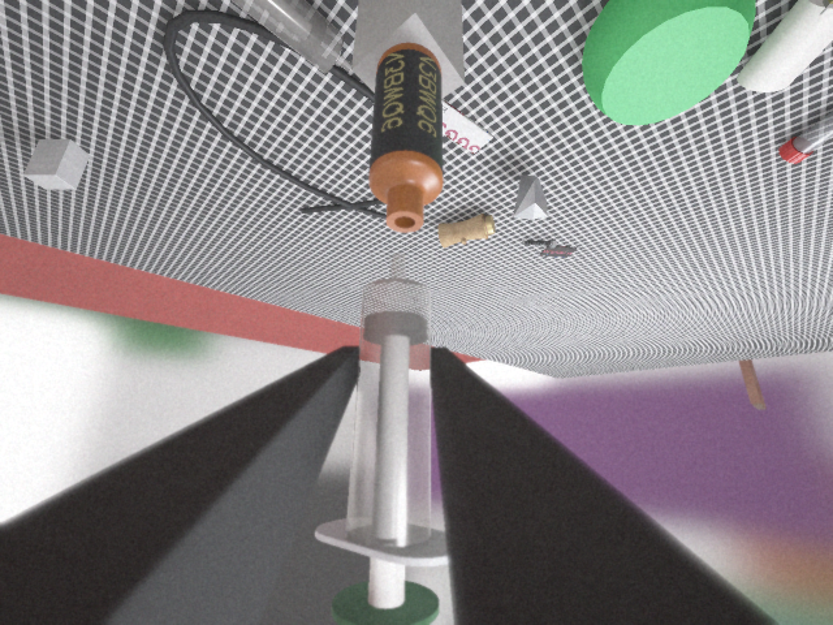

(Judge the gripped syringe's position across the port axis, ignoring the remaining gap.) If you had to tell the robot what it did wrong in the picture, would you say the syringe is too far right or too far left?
I'd say it's too far left.
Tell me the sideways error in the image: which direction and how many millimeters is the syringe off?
Left, 2.0 mm
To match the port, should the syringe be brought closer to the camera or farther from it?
Farther
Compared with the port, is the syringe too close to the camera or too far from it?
Too close
